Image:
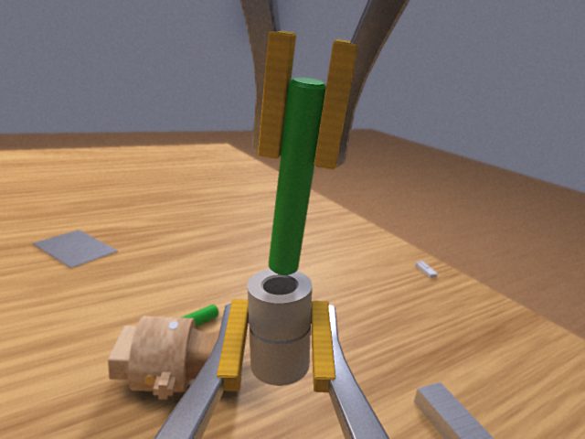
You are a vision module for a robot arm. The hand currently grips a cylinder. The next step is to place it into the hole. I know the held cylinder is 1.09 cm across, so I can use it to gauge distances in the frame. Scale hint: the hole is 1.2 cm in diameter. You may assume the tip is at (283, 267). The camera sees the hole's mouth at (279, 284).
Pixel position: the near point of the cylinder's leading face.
(282, 275)

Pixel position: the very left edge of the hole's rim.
(263, 284)

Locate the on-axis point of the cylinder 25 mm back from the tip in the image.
(291, 205)

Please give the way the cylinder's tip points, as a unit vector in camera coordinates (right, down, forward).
[-0.12, 0.87, 0.47]

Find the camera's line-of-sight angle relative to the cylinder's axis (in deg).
55°

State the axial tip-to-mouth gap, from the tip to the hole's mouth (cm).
0.53 cm

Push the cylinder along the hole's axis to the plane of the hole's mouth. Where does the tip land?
(283, 280)

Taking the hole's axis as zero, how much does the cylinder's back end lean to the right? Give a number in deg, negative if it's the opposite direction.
6

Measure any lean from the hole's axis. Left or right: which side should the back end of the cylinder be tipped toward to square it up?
Left

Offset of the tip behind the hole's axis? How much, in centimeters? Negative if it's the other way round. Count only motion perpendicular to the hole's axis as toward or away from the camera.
0.24

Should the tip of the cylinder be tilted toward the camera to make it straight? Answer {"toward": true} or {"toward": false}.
{"toward": true}
